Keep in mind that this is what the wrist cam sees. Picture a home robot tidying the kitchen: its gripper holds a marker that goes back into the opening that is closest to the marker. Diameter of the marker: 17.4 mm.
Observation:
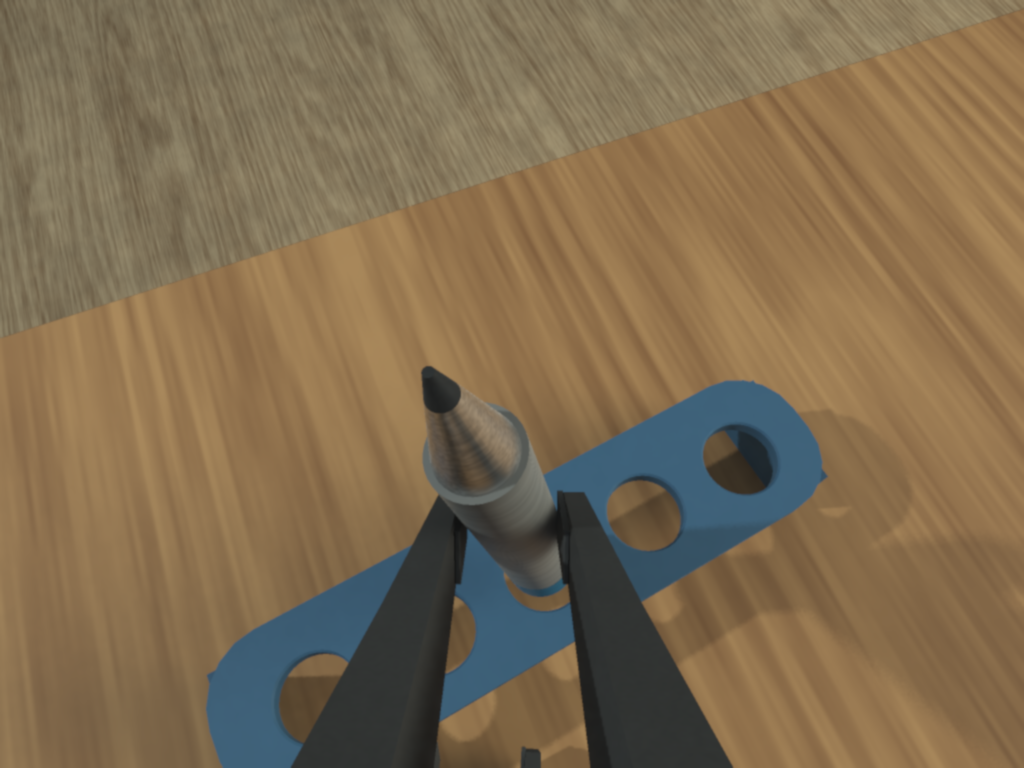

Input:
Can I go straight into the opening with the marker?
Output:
Not yet. Swing the marker's upper end 9° to the right, pivoting on its bottom. Then slide it straight in.
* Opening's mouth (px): [543, 569]
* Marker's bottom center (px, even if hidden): [541, 563]
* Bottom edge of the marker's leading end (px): [541, 593]
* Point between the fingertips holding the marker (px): [512, 513]
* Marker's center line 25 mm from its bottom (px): [527, 539]
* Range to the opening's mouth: 20.5 cm
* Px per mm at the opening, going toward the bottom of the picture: 3.7
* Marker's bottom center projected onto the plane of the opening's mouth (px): [539, 571]
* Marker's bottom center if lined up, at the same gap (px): [545, 560]
